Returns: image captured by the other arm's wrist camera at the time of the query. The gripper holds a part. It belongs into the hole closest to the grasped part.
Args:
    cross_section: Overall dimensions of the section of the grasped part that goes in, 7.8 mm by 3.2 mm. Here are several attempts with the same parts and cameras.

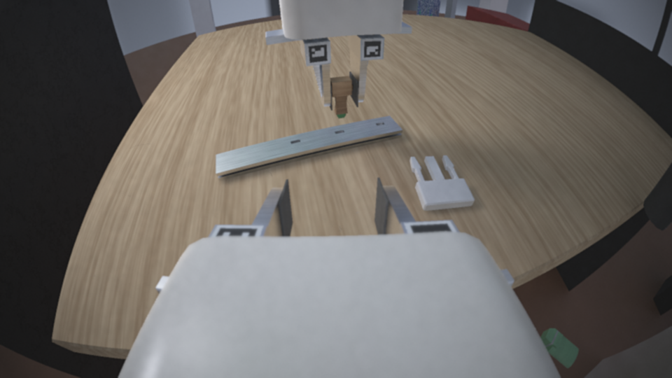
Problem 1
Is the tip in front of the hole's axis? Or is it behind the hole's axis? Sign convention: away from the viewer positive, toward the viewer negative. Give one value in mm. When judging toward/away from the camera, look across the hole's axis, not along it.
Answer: 0.6
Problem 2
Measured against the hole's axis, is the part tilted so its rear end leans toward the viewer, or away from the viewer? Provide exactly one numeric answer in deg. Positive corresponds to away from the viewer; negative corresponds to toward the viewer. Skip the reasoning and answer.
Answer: -0.2
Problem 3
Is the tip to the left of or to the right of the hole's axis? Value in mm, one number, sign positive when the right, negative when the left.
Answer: 1.6
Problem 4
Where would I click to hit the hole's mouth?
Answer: (339, 131)
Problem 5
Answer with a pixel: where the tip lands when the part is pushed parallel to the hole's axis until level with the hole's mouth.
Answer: (341, 131)

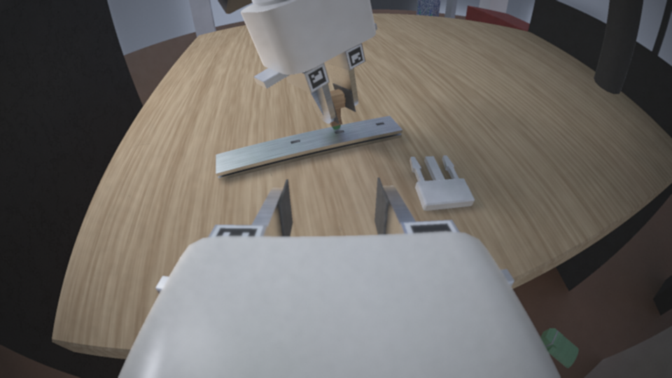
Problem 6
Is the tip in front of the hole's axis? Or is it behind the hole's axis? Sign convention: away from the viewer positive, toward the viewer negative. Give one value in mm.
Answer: 3.8
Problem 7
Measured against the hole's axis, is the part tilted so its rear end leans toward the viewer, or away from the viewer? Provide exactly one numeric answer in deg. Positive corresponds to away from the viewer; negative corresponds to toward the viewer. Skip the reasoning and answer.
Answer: -1.1
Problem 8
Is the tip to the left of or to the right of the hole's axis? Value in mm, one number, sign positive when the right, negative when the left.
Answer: -2.6
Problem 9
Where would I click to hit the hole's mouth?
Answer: (339, 131)
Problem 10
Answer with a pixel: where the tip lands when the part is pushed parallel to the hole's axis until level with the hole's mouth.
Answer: (336, 129)

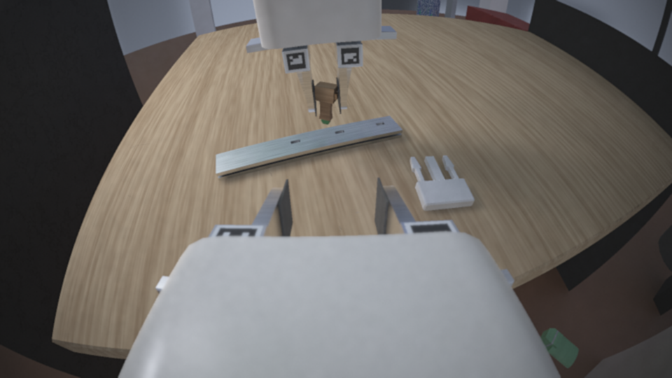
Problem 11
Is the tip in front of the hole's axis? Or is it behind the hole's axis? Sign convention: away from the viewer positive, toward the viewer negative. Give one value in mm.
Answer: -2.8
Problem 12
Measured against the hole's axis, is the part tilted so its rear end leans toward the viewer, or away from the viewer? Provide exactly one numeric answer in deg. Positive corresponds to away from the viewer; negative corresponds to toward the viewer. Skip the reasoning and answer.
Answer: 0.8
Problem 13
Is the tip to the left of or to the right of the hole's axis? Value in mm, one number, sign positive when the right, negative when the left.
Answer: -11.7
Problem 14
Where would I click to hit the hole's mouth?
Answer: (339, 131)
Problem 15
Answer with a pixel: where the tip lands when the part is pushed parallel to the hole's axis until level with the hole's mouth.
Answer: (326, 134)
